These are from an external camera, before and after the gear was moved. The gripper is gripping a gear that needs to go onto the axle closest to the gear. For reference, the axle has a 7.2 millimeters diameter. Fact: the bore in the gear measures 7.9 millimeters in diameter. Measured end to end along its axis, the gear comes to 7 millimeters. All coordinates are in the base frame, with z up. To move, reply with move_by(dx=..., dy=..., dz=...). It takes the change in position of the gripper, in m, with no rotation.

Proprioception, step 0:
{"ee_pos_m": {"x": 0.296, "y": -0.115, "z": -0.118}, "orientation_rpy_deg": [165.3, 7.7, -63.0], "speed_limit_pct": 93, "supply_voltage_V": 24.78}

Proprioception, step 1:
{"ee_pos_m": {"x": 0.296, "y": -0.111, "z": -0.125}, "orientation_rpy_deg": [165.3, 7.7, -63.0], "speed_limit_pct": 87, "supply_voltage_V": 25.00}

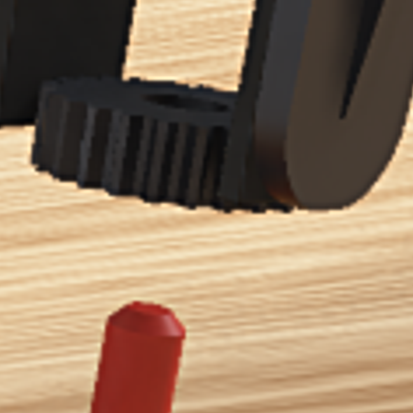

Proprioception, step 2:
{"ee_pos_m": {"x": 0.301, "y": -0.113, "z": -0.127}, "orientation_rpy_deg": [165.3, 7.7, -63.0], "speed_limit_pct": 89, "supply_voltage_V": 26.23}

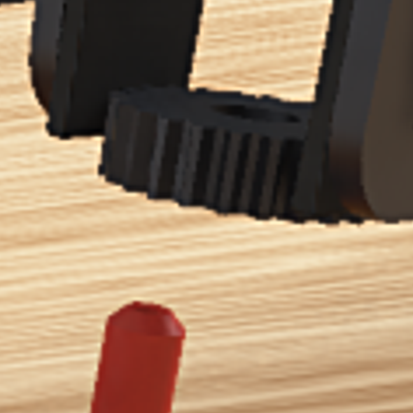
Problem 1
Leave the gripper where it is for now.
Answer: move_by(dx=0.000, dy=0.000, dz=0.000)
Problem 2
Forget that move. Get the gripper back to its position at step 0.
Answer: move_by(dx=-0.005, dy=-0.002, dz=0.009)
